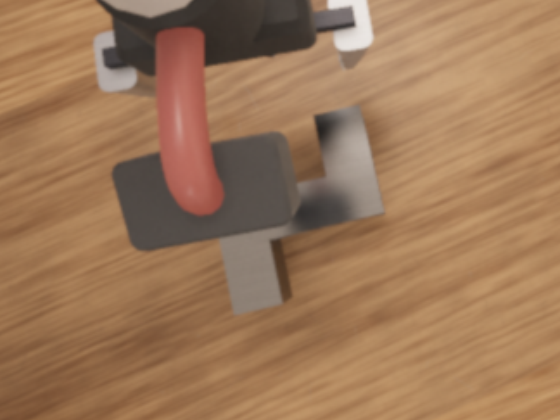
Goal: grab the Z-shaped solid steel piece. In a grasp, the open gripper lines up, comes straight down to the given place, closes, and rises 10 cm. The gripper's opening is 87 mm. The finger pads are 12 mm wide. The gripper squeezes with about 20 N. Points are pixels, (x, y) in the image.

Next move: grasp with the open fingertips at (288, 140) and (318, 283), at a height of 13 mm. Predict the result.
It's held firmly, and lifts cleanly.
